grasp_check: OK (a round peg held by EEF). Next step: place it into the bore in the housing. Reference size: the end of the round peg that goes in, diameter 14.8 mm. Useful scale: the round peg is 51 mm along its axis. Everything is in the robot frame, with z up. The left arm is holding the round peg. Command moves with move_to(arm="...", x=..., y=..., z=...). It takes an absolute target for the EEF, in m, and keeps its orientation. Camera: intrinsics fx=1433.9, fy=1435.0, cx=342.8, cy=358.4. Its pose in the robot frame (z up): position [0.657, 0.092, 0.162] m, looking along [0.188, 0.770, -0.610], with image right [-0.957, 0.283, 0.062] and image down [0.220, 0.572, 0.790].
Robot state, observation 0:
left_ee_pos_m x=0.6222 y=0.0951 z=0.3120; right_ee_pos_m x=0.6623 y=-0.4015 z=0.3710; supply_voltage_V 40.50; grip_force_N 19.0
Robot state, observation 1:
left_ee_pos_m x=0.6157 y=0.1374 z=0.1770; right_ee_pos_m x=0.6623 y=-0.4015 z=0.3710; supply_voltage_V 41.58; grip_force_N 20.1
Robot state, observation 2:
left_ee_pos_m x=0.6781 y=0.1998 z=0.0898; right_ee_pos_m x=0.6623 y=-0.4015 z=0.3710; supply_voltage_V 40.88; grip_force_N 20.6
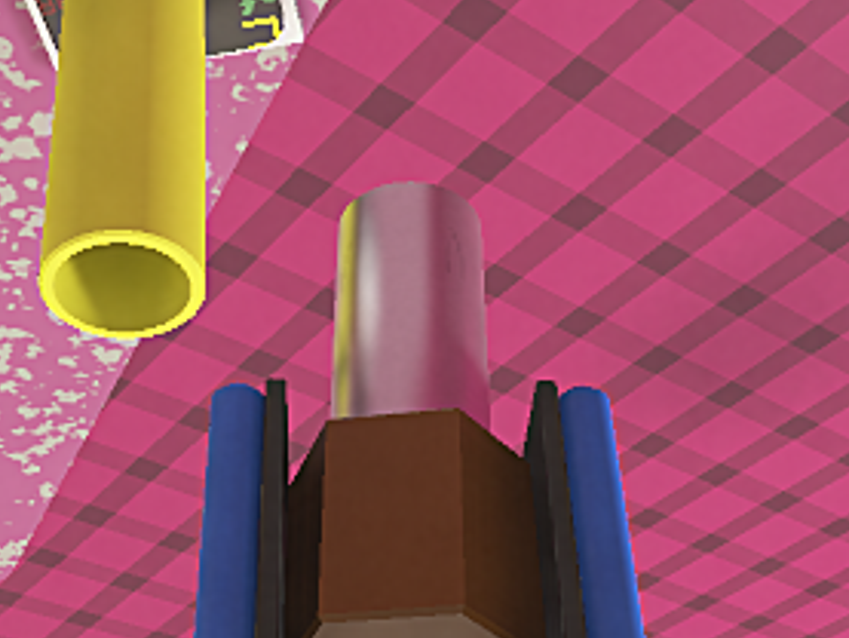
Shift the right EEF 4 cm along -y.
move_to(arm="right", x=0.6623, y=-0.4415, z=0.3710)
